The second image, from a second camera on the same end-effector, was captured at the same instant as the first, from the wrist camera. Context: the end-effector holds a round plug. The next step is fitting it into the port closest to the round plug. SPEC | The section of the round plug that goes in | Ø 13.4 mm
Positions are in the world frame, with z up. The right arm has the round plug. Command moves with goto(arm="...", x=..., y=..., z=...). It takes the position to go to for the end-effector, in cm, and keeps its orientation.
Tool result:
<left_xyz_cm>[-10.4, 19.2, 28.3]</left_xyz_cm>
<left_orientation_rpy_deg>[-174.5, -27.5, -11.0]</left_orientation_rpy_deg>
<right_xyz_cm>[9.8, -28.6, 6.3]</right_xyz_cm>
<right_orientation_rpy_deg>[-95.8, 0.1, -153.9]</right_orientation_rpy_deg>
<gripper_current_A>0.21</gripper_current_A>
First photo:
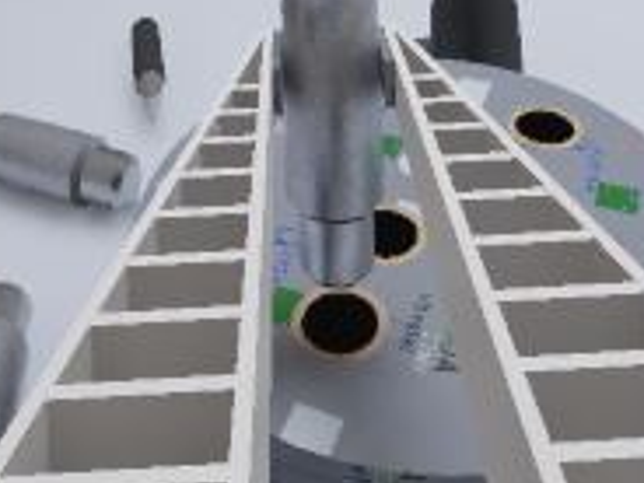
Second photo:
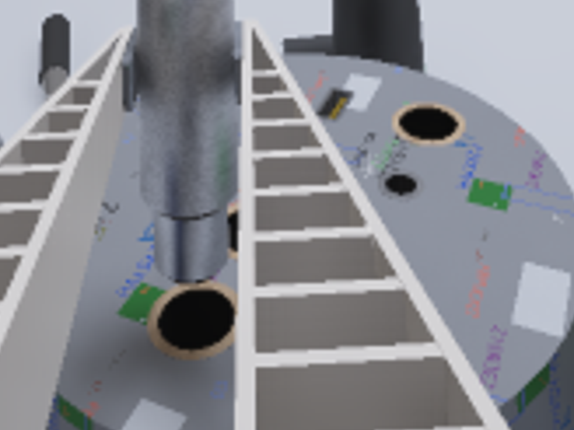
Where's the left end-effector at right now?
[-10.4, 19.2, 28.3]
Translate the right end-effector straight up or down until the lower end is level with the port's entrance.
goto(arm="right", x=9.8, y=-28.6, z=5.1)
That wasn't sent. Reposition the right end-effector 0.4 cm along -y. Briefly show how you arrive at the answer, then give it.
Now at [9.8, -28.6, 6.3]
Move by [0.0, -0.4, 0.0]
x: 9.8 + 0.0 = 9.8
y: -28.6 - 0.4 = -29.0
z: 6.3 + 0.0 = 6.3
=> goto(arm="right", x=9.8, y=-29.0, z=6.3)
